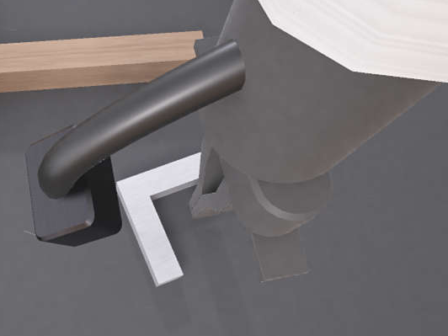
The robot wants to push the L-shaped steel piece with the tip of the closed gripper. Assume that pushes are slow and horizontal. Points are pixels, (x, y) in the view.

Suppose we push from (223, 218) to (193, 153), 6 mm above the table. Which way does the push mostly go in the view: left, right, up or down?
up

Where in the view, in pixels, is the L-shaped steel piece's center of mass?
(174, 197)

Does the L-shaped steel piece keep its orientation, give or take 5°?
No.
